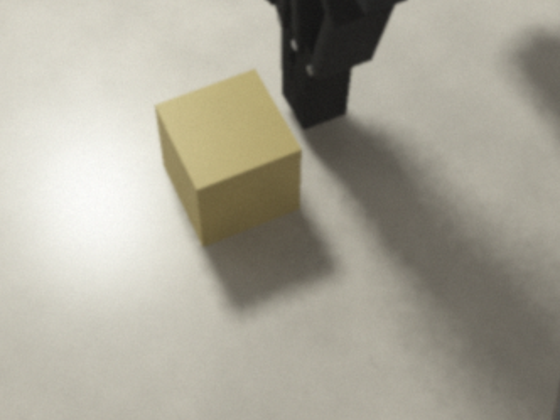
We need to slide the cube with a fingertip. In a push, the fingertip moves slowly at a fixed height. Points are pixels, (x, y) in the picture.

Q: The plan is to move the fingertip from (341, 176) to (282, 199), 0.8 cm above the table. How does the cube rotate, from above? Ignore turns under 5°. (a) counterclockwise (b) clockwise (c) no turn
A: b
